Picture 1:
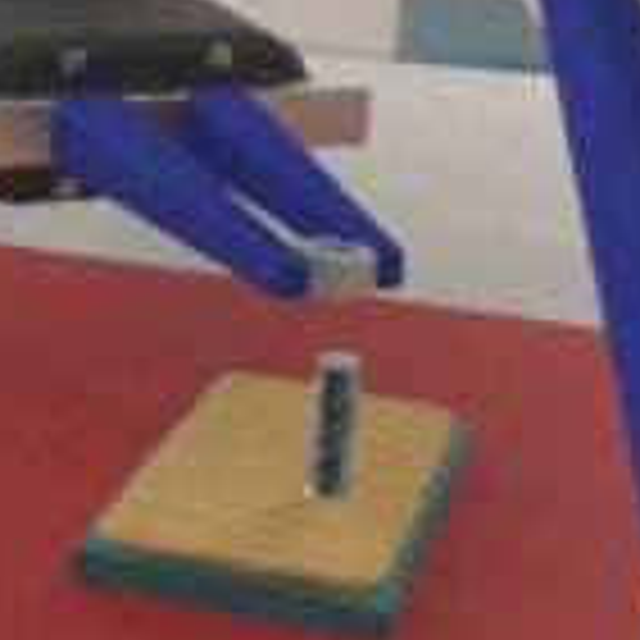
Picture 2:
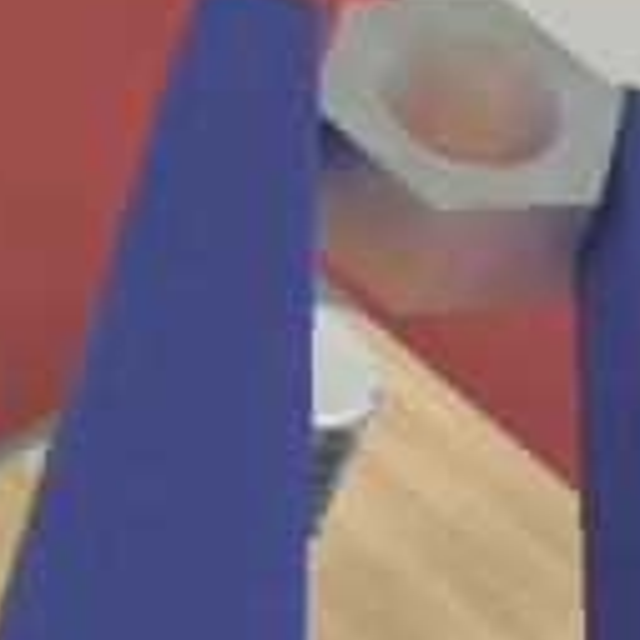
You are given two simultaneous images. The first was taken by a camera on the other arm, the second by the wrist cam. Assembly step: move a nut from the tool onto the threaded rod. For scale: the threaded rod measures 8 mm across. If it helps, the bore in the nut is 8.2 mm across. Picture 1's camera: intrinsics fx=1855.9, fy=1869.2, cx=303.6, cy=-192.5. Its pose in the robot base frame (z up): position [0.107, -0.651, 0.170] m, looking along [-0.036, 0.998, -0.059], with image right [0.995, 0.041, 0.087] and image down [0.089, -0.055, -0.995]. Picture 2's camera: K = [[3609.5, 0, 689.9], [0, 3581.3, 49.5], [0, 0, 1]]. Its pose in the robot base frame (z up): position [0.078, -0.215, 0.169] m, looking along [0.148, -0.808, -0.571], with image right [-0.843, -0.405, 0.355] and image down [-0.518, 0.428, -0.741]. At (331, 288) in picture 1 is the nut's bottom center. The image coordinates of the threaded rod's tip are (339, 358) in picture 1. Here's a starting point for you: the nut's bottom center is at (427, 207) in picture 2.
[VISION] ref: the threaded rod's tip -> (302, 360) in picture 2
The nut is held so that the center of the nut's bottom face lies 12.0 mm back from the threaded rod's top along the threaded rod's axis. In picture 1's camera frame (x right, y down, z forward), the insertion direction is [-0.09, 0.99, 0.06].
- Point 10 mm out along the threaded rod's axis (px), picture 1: (344, 302)
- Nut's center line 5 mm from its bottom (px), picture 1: (333, 259)
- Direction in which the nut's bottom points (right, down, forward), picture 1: [-0.10, 1.00, -0.01]
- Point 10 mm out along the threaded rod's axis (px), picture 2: (369, 205)
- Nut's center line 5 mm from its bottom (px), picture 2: (459, 127)
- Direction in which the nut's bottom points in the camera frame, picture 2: [-0.32, 0.72, 0.62]
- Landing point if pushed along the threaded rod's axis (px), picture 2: (345, 393)
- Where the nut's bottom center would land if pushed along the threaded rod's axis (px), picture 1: (324, 356)
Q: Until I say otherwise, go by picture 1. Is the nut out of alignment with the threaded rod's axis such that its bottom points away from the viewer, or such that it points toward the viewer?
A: Toward
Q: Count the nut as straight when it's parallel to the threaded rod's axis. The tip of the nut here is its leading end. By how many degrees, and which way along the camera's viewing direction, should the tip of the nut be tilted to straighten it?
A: 3.7° away from the camera
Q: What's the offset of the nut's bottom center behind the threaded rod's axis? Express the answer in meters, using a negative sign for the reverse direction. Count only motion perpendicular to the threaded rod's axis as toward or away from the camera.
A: +0.0003
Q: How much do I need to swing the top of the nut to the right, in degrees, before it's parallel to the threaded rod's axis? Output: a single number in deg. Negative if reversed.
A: -0.5
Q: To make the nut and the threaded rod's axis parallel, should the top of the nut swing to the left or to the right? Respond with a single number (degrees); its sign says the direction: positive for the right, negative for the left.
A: -0.5
